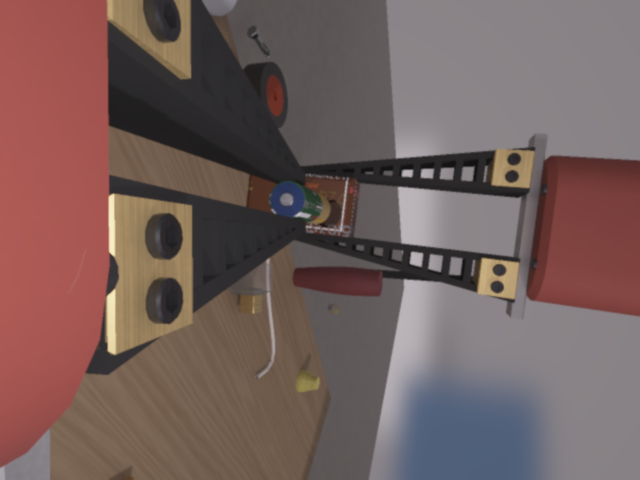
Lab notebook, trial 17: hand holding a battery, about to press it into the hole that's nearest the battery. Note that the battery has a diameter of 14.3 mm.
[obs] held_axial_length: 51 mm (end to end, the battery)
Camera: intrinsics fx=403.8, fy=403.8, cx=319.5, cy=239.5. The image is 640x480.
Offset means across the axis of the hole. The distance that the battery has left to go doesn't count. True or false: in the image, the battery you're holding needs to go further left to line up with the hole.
False

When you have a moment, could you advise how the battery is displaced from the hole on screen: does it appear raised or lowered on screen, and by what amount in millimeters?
Raised, 1 mm
